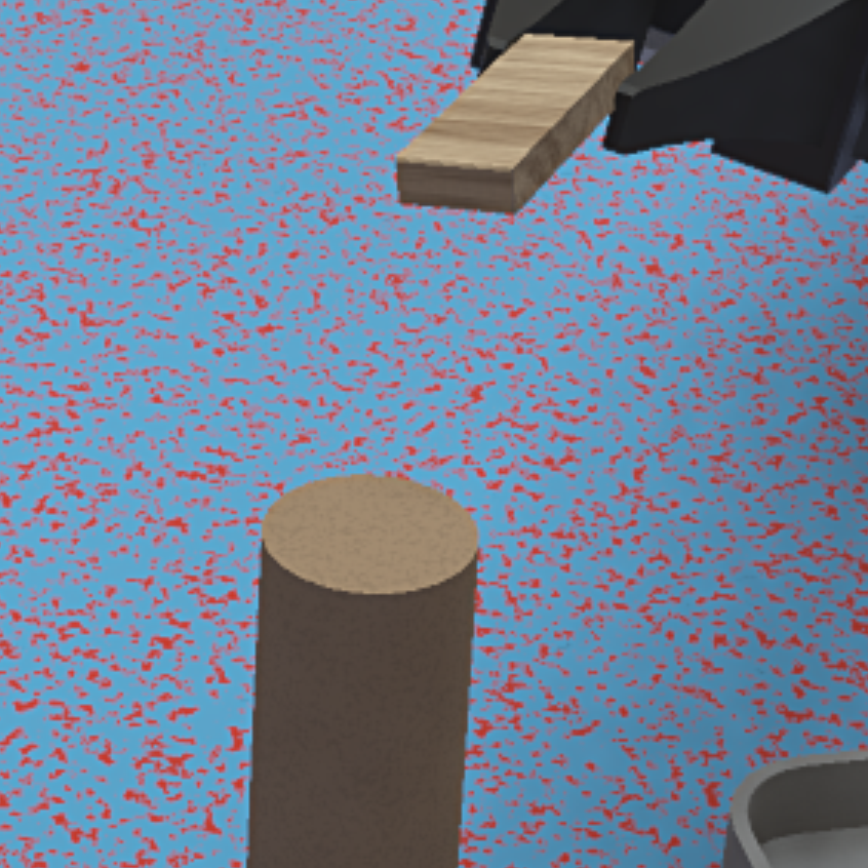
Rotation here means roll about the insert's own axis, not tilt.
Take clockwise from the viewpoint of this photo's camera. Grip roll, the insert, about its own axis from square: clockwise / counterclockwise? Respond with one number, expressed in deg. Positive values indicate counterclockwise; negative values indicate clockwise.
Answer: 15
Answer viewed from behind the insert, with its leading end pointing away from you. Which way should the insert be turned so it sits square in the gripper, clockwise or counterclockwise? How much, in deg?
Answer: 15° counterclockwise
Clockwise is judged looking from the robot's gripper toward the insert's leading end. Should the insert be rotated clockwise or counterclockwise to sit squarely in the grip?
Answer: counterclockwise
